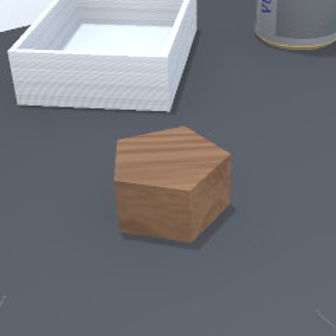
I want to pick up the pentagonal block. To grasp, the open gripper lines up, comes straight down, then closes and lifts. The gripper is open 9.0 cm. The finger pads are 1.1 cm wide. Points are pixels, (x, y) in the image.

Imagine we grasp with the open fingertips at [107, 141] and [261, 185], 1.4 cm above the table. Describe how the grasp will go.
It's held firmly, and lifts cleanly.
